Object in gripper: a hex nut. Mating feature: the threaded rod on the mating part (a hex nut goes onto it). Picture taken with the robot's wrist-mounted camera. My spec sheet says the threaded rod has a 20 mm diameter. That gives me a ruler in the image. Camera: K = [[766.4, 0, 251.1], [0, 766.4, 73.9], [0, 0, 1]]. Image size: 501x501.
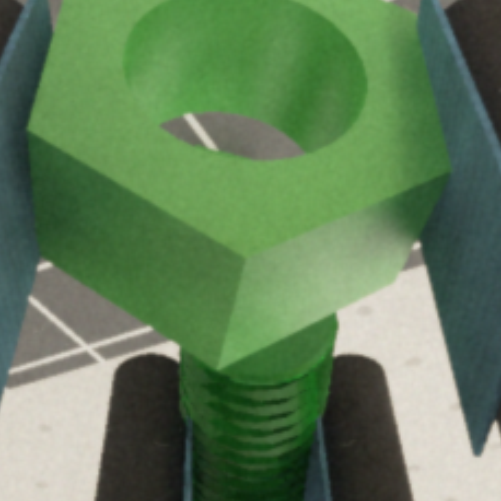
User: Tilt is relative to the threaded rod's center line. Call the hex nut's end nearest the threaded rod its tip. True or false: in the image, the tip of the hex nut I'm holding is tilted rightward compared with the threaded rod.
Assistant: False

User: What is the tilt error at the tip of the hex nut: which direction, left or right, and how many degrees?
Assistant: Left, 6°

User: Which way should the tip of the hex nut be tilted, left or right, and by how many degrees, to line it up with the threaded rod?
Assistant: Right, 6 degrees

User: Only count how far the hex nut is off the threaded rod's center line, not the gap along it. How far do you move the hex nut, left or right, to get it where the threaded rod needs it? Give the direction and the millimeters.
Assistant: 4.7 mm right

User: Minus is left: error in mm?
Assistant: -4.7 mm

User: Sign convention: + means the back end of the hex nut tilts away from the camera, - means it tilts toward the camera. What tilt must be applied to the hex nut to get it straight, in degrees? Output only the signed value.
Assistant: +9

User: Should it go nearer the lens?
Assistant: No

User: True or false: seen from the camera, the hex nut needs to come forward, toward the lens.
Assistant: False
